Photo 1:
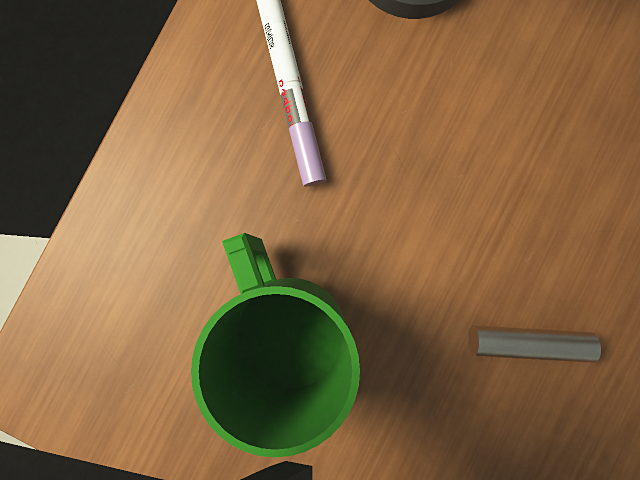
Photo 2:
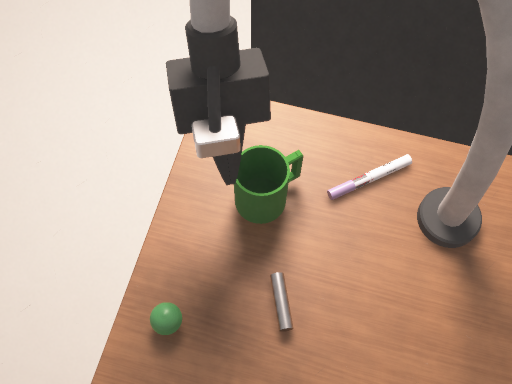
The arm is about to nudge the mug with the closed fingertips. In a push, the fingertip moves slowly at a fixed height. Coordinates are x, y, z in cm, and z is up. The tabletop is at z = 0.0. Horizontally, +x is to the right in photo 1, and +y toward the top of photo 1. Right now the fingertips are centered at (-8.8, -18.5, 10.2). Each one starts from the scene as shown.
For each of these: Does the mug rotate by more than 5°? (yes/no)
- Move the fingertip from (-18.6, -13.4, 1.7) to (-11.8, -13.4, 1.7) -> no
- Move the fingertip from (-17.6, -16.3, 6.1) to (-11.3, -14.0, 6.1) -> no
